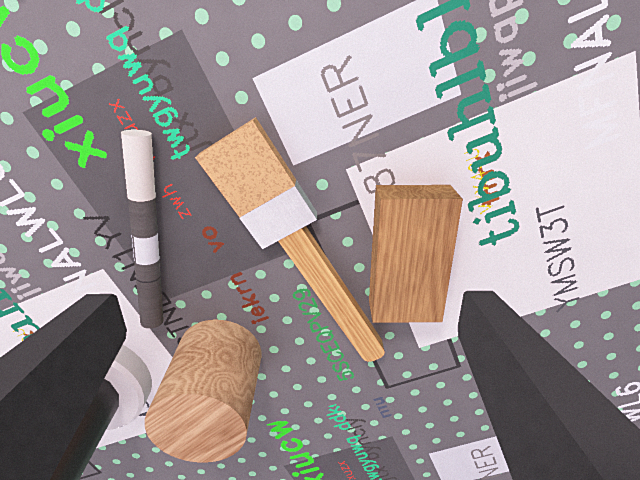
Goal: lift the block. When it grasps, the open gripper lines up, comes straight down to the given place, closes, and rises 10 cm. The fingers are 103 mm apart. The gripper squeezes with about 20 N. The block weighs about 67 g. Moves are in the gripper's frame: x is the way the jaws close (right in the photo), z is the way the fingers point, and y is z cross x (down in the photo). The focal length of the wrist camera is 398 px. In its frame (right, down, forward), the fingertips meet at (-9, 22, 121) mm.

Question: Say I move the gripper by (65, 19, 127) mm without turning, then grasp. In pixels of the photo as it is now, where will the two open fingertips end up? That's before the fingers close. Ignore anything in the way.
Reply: (328, 208) and (498, 206)

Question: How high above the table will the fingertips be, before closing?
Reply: 19 mm

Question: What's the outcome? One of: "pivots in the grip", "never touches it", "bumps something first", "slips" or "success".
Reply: success

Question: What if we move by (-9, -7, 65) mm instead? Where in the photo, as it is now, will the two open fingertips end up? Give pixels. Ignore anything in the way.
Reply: (163, 210) and (395, 207)

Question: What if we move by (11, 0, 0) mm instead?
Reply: (157, 312) and (496, 309)

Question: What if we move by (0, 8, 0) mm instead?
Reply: (127, 332) and (456, 330)

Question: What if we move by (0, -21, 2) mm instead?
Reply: (107, 251) and (468, 247)
